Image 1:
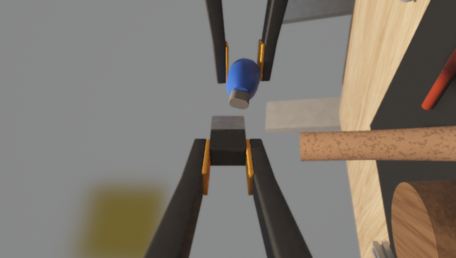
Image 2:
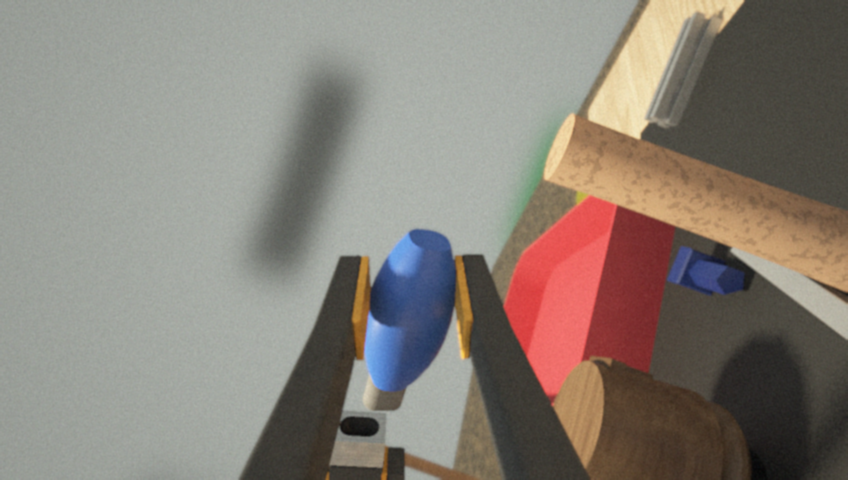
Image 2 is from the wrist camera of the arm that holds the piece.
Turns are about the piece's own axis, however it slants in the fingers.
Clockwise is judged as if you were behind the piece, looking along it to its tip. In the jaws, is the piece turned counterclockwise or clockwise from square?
Counterclockwise

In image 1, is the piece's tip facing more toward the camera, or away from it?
Toward

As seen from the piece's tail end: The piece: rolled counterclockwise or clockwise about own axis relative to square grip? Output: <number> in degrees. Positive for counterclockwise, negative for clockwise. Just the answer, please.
11
